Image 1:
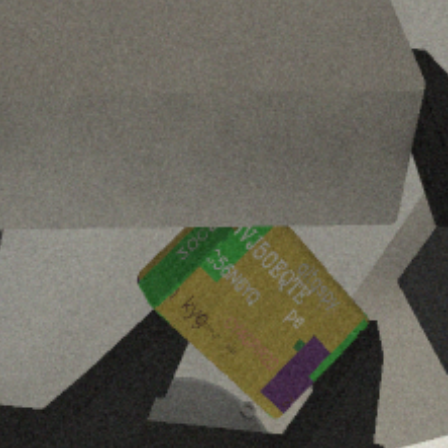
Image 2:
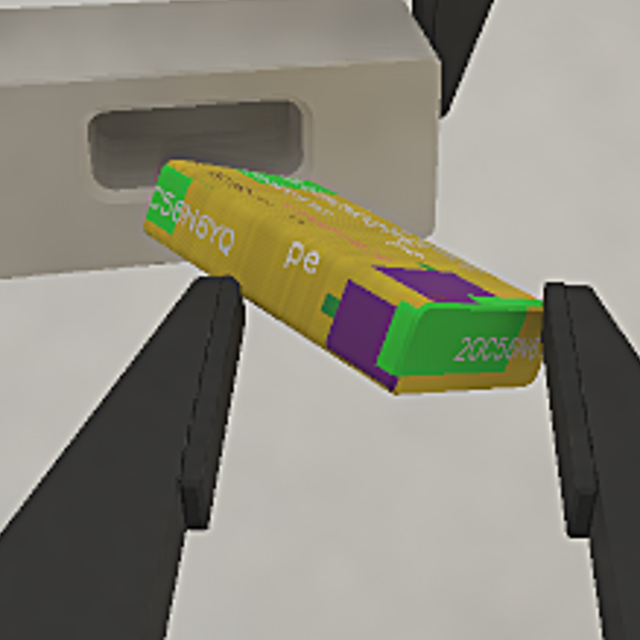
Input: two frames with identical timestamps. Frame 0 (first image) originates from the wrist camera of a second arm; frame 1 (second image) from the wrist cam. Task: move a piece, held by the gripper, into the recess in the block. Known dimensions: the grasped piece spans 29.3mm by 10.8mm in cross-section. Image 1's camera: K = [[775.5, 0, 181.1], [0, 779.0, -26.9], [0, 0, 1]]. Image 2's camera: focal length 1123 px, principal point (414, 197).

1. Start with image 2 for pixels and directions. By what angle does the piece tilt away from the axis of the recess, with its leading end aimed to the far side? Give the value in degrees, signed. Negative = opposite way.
-1.2
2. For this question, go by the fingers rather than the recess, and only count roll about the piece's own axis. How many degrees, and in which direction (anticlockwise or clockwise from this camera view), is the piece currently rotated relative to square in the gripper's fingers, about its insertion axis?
26.9°, clockwise
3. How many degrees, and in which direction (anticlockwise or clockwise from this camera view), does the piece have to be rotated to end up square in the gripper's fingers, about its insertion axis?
26.9°, anticlockwise
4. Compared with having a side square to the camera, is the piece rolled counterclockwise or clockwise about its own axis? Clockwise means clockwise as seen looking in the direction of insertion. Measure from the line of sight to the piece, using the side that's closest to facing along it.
Counterclockwise
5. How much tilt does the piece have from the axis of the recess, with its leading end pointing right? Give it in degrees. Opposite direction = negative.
-33.3
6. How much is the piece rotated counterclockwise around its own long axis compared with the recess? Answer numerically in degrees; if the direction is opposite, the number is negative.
-27.6
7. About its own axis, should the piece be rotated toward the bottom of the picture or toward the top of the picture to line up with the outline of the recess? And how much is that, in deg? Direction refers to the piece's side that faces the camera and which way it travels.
Down, 27.6°
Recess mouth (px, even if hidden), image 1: (177, 171)
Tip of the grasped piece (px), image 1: (198, 238)
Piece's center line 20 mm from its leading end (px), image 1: (251, 293)
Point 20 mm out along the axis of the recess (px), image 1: (178, 244)
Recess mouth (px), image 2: (198, 149)
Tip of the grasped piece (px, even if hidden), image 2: (234, 206)
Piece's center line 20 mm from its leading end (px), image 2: (332, 262)
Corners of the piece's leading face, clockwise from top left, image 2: (165, 159), (316, 184), (294, 246), (141, 231)
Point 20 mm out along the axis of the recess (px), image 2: (207, 217)
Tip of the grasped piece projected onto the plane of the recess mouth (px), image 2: (225, 147)
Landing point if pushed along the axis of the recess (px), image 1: (198, 171)
